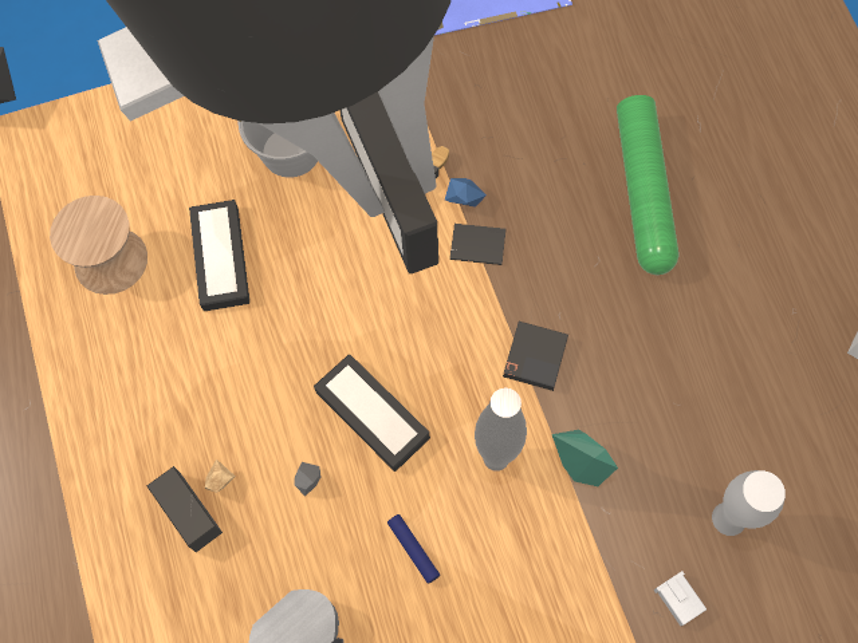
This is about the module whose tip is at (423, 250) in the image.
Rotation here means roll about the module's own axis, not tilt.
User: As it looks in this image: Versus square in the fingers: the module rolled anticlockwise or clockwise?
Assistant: clockwise

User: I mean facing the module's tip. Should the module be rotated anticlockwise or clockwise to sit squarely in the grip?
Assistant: anticlockwise

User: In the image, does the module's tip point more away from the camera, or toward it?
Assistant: toward

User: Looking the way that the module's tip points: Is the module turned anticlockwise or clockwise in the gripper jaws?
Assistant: anticlockwise

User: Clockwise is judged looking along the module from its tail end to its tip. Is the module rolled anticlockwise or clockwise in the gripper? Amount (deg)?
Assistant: anticlockwise, 10.0°
